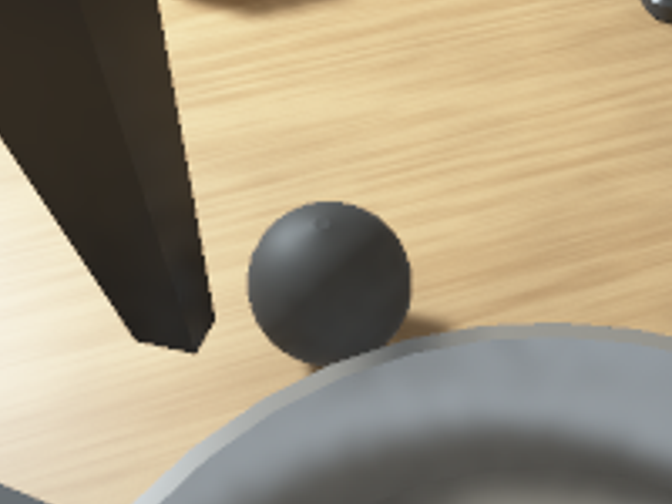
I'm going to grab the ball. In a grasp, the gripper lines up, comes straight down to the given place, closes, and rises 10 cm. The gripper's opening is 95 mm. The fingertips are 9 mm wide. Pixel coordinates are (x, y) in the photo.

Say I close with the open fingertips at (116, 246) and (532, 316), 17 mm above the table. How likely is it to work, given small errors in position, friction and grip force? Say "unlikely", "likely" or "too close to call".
likely
